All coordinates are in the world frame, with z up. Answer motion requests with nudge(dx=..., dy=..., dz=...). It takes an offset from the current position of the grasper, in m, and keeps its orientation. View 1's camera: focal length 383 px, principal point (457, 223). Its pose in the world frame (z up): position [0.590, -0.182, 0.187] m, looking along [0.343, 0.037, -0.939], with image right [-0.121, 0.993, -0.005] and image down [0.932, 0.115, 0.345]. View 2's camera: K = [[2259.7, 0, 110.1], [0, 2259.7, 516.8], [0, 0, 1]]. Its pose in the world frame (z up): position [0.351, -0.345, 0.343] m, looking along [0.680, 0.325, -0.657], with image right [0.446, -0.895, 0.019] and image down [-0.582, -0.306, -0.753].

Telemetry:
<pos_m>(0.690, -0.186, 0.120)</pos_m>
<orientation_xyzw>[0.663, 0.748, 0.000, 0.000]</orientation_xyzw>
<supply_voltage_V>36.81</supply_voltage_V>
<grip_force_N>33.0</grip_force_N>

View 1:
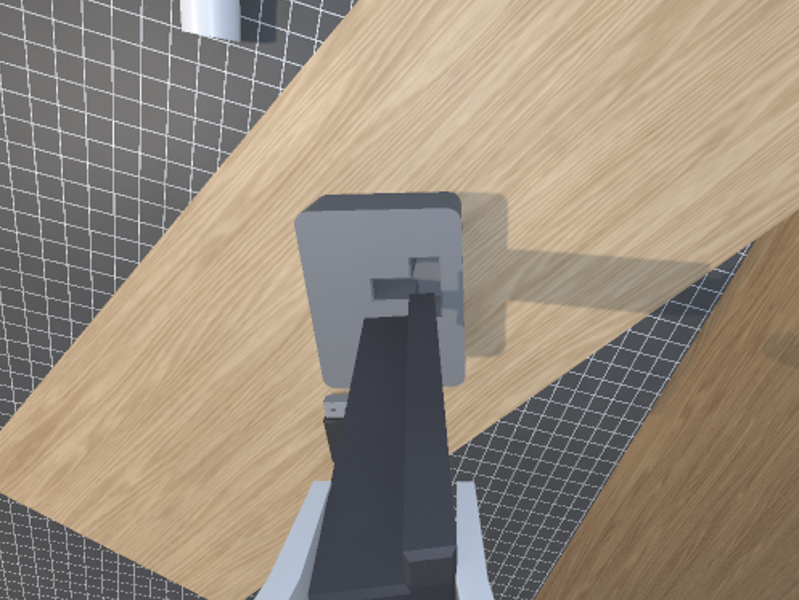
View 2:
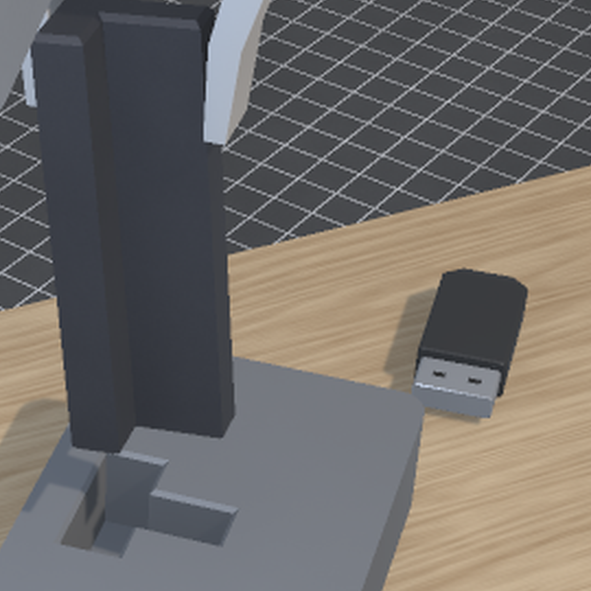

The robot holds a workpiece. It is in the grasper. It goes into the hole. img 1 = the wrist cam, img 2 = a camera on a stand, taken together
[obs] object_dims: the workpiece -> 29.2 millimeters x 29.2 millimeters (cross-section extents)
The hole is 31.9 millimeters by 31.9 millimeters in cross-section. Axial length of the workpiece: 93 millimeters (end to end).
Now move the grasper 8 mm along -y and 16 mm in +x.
nudge(dx=0.016, dy=-0.008, dz=0.000)
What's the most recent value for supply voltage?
36.81 V
